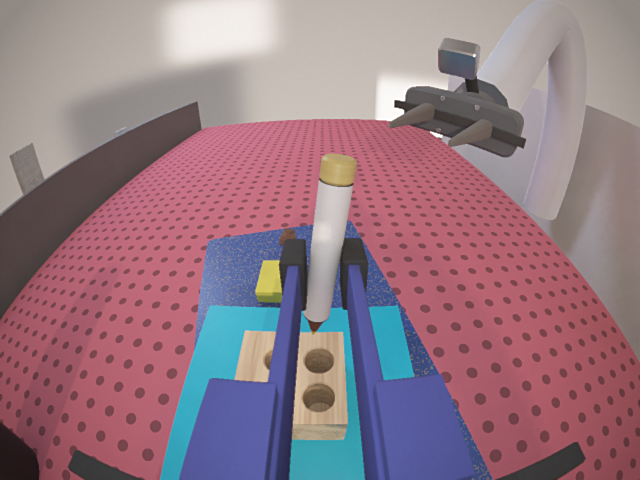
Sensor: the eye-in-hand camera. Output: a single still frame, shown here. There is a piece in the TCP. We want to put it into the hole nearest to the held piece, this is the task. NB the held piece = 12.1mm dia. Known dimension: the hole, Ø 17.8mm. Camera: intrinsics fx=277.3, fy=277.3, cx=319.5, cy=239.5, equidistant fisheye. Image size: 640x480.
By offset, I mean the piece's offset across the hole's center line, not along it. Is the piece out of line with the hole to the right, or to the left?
left

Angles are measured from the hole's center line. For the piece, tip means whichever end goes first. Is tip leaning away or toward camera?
toward

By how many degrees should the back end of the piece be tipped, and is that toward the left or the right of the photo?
8°, toward the left.

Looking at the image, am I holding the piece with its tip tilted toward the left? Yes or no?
Yes

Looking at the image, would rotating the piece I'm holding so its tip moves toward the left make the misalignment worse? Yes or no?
Yes

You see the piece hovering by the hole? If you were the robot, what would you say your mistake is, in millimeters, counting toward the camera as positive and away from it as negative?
+2.2 mm
